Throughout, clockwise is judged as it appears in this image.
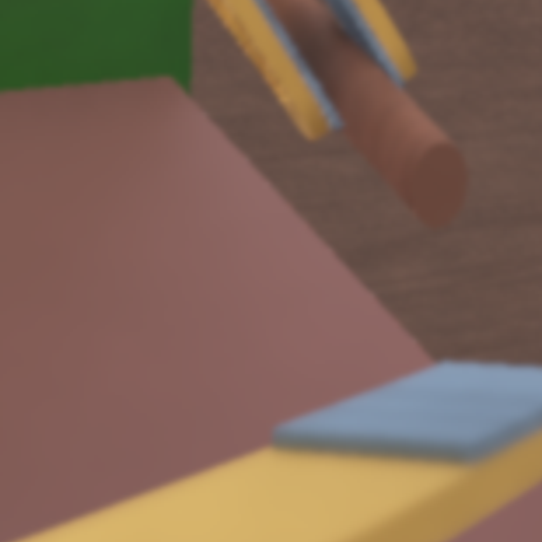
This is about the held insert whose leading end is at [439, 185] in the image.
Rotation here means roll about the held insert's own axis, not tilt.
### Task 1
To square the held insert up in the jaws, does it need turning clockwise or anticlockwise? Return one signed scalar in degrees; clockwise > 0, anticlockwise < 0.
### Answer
-17
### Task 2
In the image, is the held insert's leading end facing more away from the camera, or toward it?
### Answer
toward
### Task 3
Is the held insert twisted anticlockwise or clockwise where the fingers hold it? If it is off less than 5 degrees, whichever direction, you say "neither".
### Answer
clockwise
